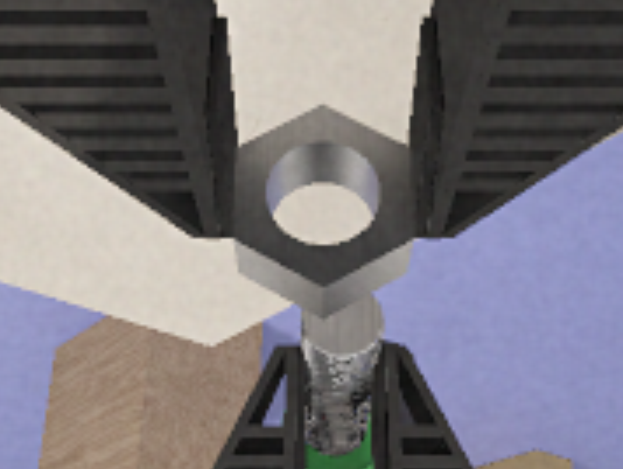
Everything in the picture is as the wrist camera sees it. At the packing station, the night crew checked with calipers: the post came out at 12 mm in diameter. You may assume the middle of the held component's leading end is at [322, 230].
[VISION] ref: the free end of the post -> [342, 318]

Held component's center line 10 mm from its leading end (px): [323, 192]
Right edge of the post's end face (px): [384, 320]
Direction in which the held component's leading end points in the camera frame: [0.00, 0.40, 0.91]
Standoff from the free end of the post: 24.6 mm
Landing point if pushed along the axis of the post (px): [320, 316]
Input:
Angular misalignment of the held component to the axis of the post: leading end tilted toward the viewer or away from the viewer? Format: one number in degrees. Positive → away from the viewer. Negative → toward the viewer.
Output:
+5
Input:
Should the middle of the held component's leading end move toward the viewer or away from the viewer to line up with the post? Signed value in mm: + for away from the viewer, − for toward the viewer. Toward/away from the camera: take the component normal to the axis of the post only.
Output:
-0.2
